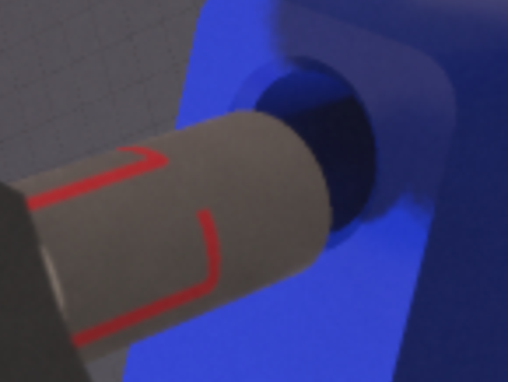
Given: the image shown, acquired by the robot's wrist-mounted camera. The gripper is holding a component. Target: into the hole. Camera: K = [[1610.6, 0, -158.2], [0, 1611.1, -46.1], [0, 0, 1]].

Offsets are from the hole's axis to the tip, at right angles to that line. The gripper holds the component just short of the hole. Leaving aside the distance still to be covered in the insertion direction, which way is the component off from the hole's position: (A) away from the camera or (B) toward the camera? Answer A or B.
B
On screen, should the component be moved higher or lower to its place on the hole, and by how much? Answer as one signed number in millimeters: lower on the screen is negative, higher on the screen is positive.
+3.9 mm
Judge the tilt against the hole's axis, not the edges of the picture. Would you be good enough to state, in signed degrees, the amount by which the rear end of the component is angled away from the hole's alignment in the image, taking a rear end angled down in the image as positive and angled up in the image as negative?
+10°
